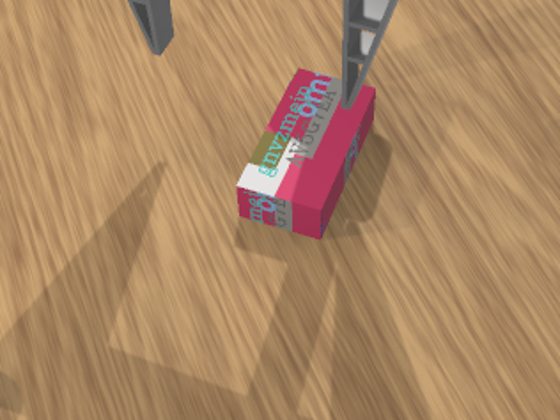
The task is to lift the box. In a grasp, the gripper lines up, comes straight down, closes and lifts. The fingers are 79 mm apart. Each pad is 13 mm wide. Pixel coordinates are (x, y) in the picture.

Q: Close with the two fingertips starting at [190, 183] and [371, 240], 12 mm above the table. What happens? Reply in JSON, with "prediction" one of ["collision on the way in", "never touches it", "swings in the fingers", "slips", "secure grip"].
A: {"prediction": "secure grip"}
